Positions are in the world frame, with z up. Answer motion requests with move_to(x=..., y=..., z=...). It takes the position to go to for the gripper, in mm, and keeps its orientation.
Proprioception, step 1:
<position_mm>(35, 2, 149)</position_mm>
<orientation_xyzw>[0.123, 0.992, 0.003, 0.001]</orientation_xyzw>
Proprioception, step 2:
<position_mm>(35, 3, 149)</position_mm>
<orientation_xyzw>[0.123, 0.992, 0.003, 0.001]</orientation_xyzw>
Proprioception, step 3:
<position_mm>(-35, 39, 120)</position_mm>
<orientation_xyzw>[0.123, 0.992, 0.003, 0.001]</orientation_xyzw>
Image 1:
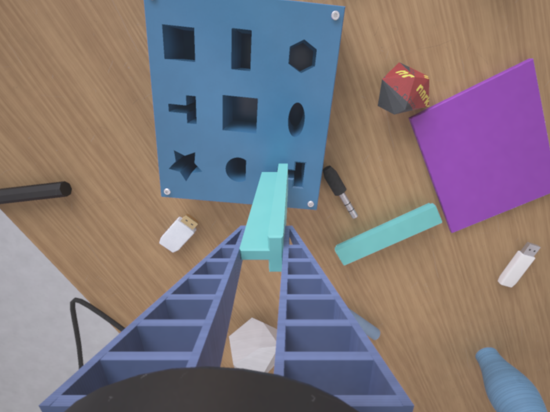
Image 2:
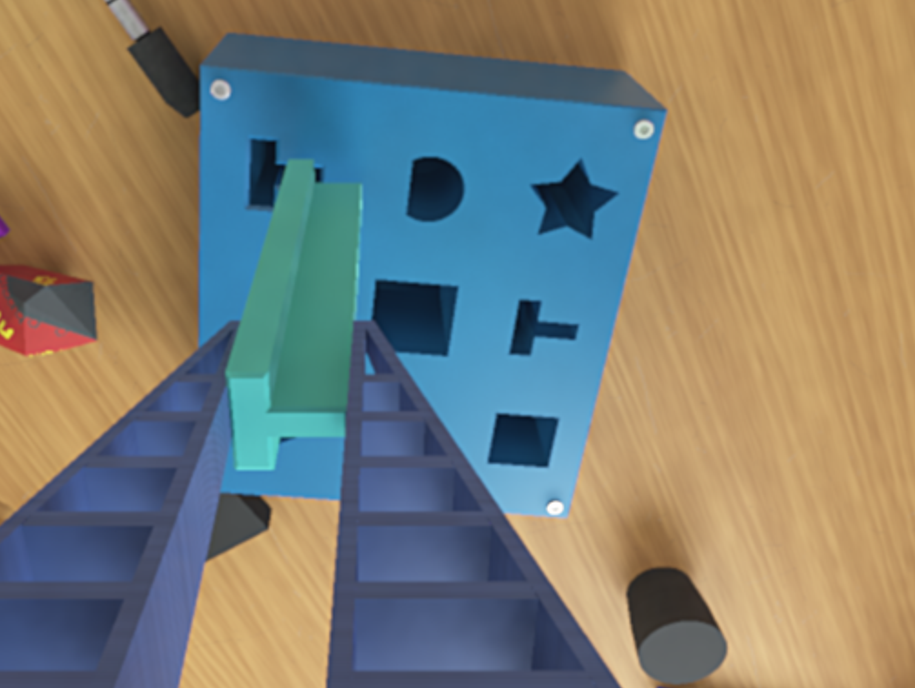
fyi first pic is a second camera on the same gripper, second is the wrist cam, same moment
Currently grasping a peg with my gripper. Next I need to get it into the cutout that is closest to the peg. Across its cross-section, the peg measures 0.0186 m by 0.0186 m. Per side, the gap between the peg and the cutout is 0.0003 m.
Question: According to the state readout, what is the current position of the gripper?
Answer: (-35, 39, 120)

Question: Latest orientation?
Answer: [0.123, 0.992, 0.003, 0.001]

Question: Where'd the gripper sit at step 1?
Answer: (35, 2, 149)

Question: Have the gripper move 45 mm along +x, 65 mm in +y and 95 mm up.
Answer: move_to(x=10, y=104, z=215)
